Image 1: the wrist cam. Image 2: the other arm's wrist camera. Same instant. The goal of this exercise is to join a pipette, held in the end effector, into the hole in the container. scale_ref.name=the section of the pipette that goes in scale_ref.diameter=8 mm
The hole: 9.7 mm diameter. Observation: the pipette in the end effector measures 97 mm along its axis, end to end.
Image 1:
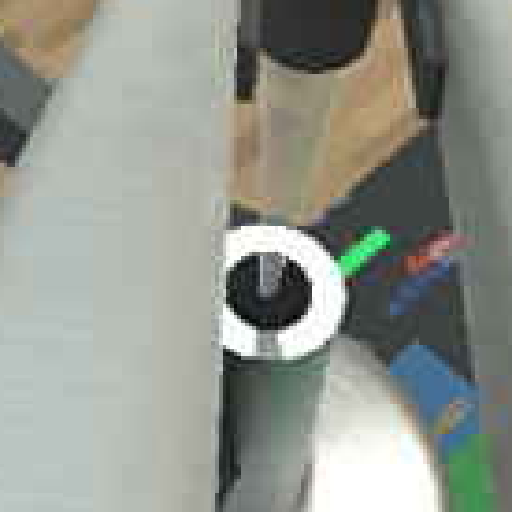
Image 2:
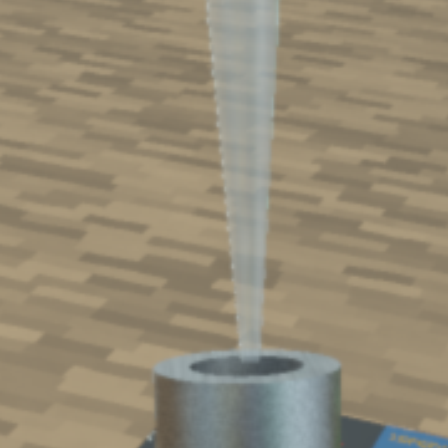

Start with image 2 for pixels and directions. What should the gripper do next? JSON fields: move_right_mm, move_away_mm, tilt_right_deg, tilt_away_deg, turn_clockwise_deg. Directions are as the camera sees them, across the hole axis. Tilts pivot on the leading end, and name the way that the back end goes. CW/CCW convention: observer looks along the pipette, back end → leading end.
{"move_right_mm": -0.3, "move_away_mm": 0.0, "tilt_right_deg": 0, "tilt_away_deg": 0, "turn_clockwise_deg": 0}
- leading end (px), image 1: (267, 290)
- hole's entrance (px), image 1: (268, 290)
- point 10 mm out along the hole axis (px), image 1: (276, 240)
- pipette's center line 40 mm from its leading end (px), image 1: (305, 58)
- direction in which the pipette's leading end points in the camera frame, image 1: [-0.04, 0.68, 0.73]
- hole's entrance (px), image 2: (247, 365)
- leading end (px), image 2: (250, 360)
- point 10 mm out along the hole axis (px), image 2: (244, 245)
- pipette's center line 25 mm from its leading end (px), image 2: (243, 53)
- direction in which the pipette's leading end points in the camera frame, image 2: [0.02, 0.98, 0.21]
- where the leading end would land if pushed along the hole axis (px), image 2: (250, 365)
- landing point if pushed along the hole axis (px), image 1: (266, 292)
